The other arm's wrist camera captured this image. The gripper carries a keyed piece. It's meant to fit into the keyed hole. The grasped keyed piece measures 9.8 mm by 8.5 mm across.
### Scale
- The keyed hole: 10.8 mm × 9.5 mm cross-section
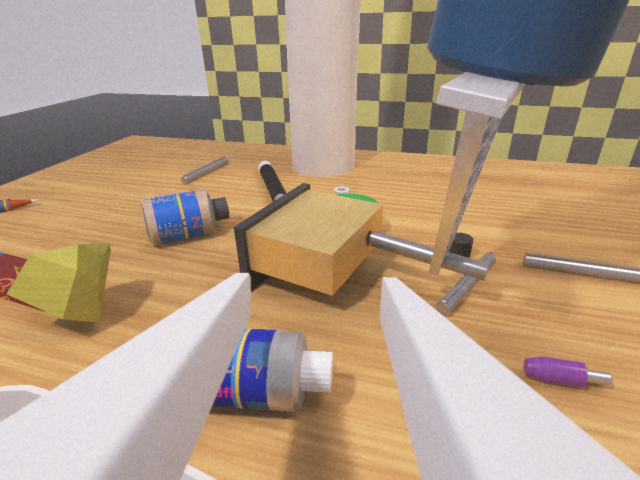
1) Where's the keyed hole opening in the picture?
(368, 237)
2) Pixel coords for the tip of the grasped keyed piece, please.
(371, 237)
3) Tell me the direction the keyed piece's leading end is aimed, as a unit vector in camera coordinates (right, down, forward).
[-0.86, -0.27, 0.44]
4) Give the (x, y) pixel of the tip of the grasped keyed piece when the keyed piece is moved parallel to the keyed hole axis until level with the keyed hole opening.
(369, 236)
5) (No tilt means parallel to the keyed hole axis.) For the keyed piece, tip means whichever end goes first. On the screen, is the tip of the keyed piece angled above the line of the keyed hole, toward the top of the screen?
Yes
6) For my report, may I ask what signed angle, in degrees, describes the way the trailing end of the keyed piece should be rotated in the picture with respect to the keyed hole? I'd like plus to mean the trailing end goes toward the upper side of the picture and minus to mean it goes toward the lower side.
+3°
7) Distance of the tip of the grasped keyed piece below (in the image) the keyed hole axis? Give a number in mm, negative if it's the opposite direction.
-1
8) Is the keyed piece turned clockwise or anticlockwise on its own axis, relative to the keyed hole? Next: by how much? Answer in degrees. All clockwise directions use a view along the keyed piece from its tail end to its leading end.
Hard to tell from this view: probably between 7° clockwise and 22° anticlockwise. I'd look again from closer, or from another side.
